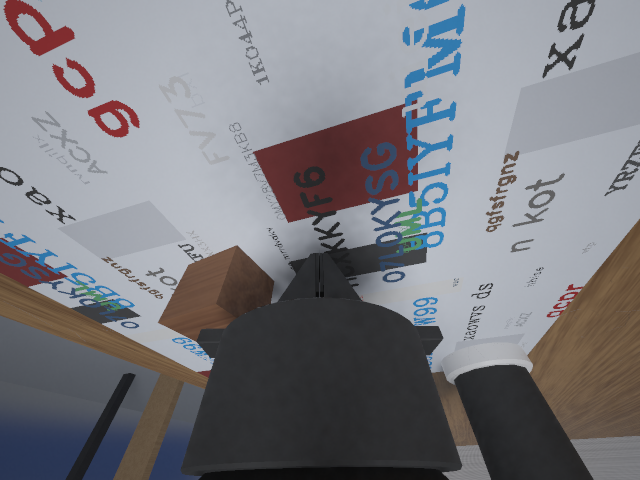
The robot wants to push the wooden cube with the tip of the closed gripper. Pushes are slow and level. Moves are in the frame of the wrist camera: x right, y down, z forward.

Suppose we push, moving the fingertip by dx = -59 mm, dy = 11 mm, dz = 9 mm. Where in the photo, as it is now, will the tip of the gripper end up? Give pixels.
[226, 271]

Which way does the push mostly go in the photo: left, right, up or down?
left

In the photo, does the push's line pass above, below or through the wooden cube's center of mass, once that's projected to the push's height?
Above it

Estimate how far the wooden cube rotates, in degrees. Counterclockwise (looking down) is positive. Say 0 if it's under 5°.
45
